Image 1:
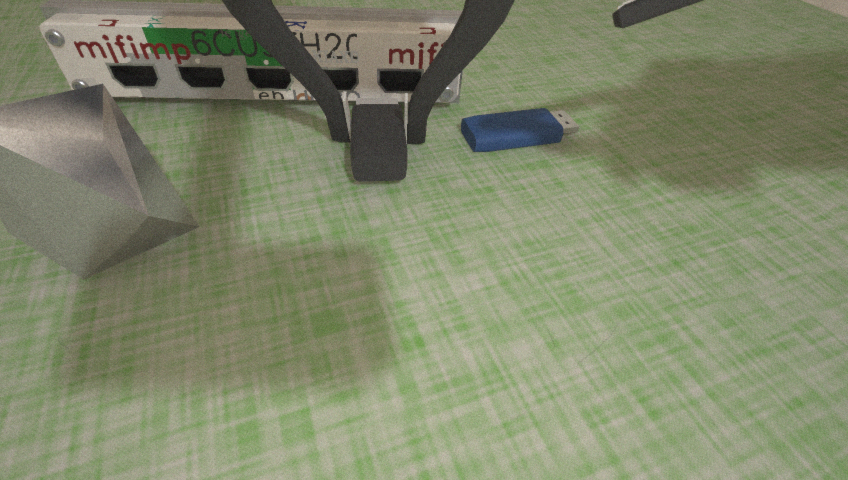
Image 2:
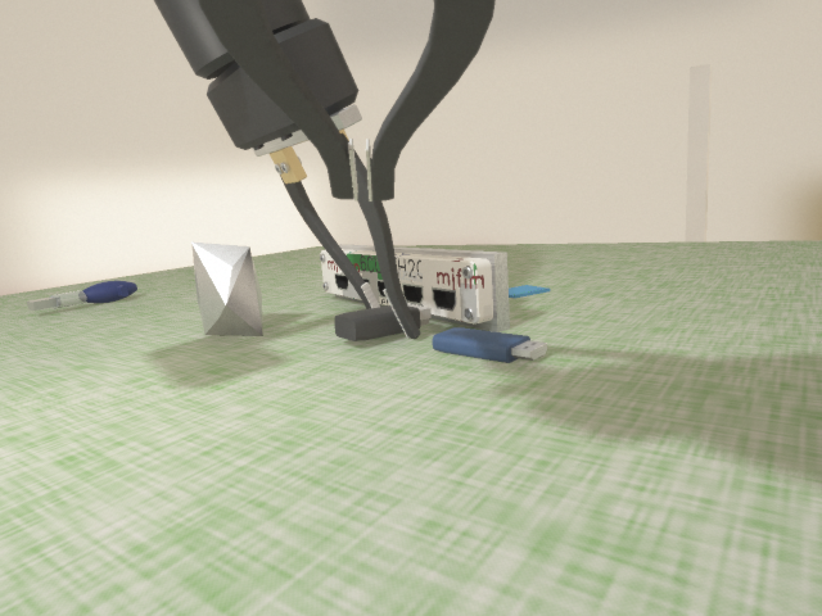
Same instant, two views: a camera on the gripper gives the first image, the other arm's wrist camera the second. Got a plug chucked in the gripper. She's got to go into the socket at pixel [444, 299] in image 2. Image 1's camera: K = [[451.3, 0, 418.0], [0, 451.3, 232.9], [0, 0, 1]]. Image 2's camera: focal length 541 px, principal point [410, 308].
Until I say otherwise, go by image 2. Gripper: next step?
Tilt the plug's rear end 3.7 deg away from the camera, pivoting on its tip. Move the plug 5.2 mm up in the image and 11.7 mm toward the camera. Then guide it straight in.
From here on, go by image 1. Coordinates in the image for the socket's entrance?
[400, 81]
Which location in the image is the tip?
[377, 107]
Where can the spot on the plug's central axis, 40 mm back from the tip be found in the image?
[379, 157]
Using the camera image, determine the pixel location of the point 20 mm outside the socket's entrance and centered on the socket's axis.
[400, 104]
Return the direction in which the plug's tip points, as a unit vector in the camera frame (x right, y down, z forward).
[-0.09, -0.67, 0.74]
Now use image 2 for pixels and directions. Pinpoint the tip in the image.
[420, 314]
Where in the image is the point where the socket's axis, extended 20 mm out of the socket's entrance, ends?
[413, 305]
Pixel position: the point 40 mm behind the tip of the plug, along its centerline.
[357, 325]
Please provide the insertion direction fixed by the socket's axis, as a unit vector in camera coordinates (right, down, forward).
[0.81, -0.17, 0.56]
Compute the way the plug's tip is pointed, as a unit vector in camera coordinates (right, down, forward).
[0.78, -0.13, 0.61]
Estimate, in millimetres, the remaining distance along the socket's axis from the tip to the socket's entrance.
8.6 mm
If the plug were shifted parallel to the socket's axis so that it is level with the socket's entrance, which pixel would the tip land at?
[433, 311]
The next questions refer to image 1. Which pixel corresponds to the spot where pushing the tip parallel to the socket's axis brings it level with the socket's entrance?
[377, 97]
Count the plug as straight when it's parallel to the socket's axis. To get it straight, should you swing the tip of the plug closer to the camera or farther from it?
closer
